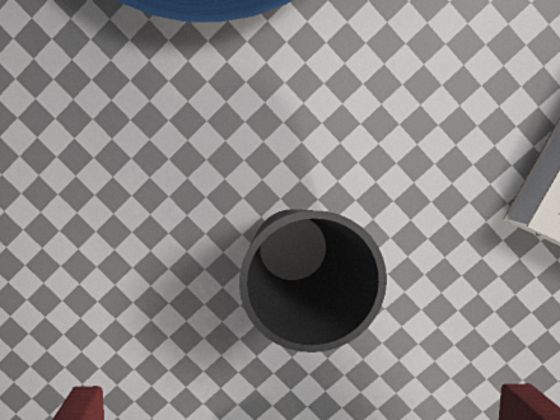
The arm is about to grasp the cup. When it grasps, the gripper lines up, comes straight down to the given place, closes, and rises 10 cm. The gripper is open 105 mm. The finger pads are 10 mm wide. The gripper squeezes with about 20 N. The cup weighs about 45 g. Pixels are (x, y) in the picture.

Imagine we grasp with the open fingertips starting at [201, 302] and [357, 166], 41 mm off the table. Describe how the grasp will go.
It's held firmly, and lifts cleanly.
